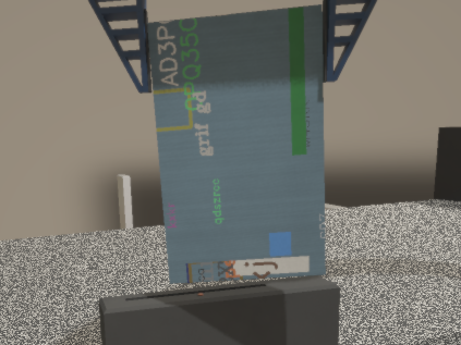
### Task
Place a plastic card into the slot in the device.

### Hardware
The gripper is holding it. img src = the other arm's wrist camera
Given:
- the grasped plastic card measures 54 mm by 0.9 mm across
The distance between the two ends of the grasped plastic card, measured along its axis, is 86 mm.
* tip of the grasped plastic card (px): (246, 279)
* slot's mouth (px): (197, 292)
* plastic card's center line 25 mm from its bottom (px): (242, 208)
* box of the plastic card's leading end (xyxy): [173, 274, 321, 283]
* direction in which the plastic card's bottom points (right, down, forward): [0.08, 0.96, 0.25]
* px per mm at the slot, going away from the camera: 0.7
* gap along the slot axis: 9.1 mm
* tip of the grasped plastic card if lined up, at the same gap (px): (196, 269)
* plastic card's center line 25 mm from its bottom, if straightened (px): (245, 208)
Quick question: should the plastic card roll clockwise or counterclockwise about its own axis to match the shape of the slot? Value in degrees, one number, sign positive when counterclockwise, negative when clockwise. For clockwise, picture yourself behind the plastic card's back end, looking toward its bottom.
18
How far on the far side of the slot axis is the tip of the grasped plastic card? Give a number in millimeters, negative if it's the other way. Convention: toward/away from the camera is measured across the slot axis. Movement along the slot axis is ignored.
-16.1
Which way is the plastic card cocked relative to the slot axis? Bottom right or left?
right
